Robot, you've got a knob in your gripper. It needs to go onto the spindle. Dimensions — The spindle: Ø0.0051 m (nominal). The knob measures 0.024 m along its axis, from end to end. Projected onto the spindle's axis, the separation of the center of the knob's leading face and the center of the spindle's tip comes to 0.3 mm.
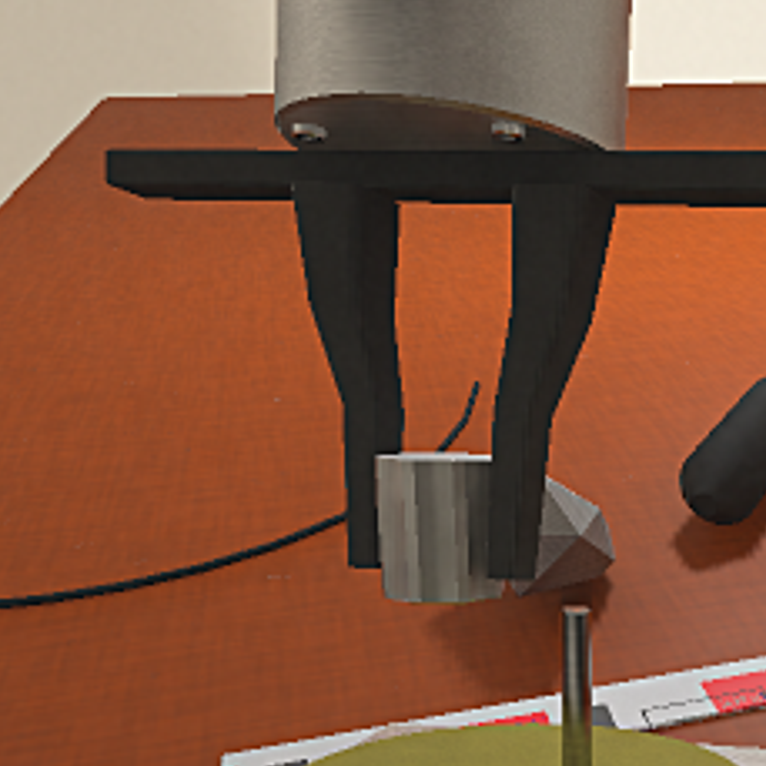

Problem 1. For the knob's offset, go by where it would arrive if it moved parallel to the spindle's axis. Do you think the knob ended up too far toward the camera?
No

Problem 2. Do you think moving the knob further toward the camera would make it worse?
No

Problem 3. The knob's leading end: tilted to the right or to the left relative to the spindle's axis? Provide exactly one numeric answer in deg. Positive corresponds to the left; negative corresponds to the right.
-1

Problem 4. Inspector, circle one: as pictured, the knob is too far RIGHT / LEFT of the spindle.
Left

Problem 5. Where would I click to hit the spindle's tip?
(576, 608)

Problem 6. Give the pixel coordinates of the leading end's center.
(444, 594)

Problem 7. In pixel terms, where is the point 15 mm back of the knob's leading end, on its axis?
(440, 507)

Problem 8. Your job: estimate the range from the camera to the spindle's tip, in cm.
21.3 cm

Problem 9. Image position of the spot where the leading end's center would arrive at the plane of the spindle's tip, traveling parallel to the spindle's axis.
(444, 595)
